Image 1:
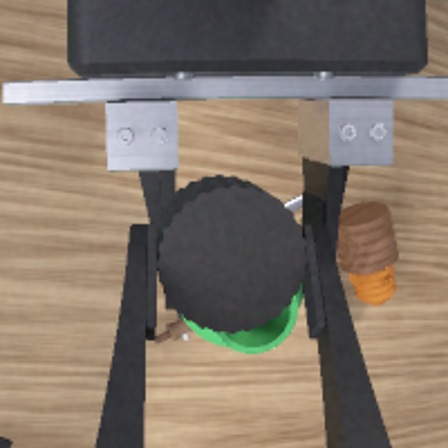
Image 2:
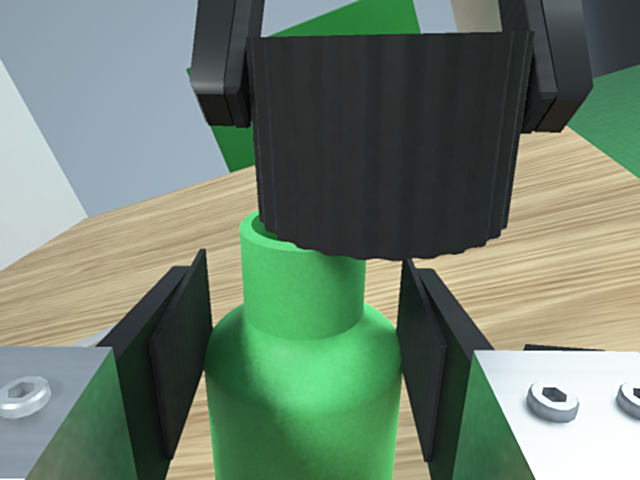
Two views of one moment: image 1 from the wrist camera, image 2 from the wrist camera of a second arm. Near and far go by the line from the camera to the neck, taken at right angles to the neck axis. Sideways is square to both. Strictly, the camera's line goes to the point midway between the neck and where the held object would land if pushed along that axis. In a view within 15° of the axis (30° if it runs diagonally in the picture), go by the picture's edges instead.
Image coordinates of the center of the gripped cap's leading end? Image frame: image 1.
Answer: [219, 240]
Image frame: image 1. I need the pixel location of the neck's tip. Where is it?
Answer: [255, 313]
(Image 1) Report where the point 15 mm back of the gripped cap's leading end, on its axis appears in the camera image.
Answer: [229, 255]
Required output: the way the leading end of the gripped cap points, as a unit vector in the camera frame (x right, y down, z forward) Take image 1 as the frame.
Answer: [-0.05, -0.11, 0.99]
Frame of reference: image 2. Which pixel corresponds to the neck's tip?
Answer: [304, 222]
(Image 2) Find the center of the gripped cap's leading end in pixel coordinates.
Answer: [379, 209]
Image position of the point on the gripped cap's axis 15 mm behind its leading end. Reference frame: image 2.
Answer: [383, 84]
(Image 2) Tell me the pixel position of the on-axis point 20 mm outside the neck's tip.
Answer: [303, 104]
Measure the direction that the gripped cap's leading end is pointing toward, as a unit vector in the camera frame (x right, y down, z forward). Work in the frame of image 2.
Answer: [0.02, 0.92, 0.39]
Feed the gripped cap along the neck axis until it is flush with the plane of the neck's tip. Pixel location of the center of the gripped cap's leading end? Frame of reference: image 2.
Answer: [375, 280]
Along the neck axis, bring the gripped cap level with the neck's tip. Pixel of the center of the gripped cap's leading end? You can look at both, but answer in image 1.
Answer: [214, 232]
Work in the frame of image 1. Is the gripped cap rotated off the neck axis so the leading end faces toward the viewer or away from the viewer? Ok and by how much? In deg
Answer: 1° toward
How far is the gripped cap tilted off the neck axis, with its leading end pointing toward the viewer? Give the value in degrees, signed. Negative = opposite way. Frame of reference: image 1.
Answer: 1
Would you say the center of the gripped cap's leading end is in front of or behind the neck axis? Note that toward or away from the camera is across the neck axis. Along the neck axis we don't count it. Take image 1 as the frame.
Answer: In front
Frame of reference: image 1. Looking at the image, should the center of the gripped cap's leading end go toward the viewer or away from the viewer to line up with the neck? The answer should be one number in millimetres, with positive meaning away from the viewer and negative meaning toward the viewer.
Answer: 23.6
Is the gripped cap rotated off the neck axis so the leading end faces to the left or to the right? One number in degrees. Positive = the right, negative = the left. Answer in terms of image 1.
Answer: -1
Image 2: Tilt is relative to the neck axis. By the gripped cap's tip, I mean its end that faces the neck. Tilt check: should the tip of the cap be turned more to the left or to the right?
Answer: left
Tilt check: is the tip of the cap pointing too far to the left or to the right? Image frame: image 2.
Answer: right
